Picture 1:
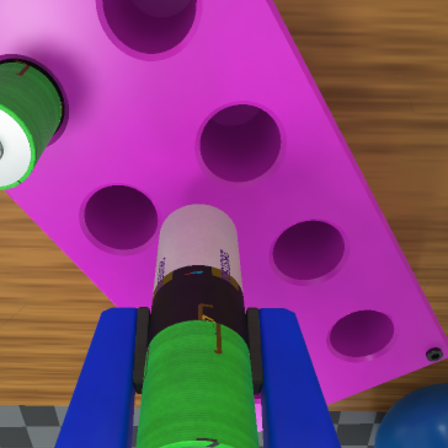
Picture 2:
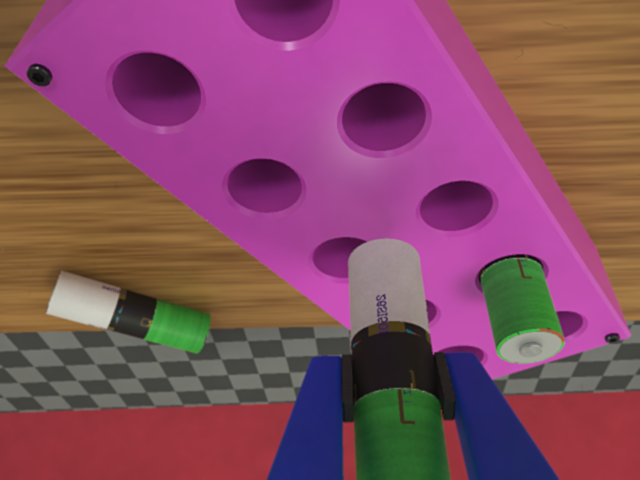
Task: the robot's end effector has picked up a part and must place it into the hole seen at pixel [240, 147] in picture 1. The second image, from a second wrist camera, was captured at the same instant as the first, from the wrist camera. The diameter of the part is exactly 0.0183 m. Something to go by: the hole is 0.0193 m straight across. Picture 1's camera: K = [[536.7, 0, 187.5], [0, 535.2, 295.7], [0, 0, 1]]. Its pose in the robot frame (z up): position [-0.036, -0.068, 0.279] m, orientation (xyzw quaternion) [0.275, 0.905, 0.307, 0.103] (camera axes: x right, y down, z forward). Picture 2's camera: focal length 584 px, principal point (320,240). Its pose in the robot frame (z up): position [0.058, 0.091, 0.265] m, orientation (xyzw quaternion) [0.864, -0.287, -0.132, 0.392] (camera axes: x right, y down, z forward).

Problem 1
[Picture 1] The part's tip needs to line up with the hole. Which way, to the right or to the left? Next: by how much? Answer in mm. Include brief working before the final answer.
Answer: Leading end at (198,237), hole at (240,147)
Gap along the axis ≈ 13.8 mm
Pushed straight in, it lands at (198,209)
Its miss has a component of 45.9 px to the left
Scale that way ≈ 4.07 px/mm
Offset = 45.9 / 4.07 = 11.3 mm
Answer: 11.3 mm right
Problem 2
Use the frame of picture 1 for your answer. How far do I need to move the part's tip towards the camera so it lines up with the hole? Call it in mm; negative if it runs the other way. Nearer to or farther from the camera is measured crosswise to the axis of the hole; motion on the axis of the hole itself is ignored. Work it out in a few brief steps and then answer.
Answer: Picture 1: leading end at (198,237), hole at (240,147)
Picture 2: leading end at (383,261), hole at (345,261)
Let g be the gap along the axis, d the offset away from picture 1's camera, and s the offset to the right in picture 1
s ≈ -11.3 mm
In picture 1 it looks 18.6 mm out along the axis: 0.38 g + 0.92 d + 0.1 s = 18.6
In picture 2 it looks 0.2 mm out along the axis: 0.78 g - 0.63 d + 0.06 s = 0.2
Solving: g = 13.8 mm, d = 15.7 mm
Answer: 15.7
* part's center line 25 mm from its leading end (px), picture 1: (198,304)
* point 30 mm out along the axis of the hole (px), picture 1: (249,208)
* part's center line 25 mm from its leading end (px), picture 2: (391,345)
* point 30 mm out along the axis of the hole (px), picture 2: (348,350)
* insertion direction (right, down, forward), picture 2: [0.00, -0.75, 0.66]
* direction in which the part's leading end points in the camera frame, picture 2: [0.00, -0.75, 0.66]
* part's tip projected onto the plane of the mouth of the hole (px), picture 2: (380,221)
